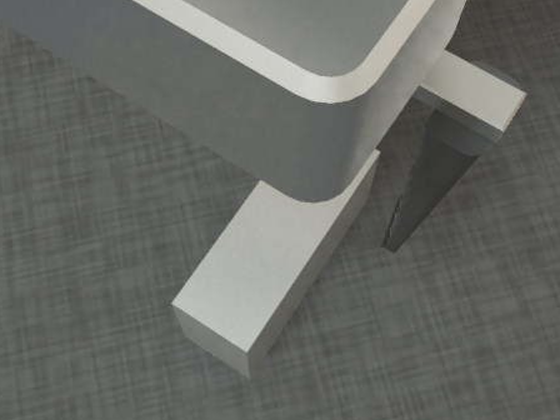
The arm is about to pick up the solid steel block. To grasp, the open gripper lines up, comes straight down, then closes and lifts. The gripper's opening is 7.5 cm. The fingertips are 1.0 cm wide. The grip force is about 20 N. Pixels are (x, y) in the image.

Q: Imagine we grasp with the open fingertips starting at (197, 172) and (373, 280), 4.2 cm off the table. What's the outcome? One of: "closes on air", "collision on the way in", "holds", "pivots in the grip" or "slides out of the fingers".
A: holds
